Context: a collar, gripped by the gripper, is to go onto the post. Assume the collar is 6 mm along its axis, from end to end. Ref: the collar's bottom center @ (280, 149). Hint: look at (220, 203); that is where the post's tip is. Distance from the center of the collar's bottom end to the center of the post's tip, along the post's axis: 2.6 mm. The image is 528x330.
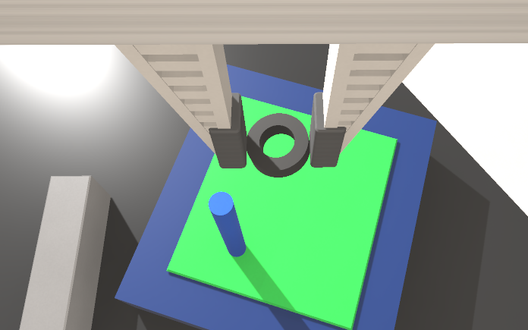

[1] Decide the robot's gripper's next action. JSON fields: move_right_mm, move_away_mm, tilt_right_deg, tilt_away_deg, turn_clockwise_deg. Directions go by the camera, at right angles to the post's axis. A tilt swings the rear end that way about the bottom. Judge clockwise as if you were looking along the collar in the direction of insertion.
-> {"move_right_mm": -20.1, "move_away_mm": -13.2, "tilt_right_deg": 9, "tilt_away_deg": -1, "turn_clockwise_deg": 0}

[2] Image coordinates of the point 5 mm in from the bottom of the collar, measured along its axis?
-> (277, 142)

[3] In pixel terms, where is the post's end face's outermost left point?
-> (208, 205)

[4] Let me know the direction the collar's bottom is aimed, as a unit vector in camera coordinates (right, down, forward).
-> [0.13, 0.40, 0.90]

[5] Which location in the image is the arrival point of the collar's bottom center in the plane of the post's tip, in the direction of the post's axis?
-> (280, 152)

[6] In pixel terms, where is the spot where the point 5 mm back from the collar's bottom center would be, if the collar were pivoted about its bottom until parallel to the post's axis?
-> (280, 142)
